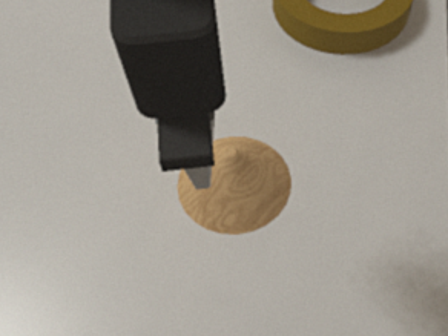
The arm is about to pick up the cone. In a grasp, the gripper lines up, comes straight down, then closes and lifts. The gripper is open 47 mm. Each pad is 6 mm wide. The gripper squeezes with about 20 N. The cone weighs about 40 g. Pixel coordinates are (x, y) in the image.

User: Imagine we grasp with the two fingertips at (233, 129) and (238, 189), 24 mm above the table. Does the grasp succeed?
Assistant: No
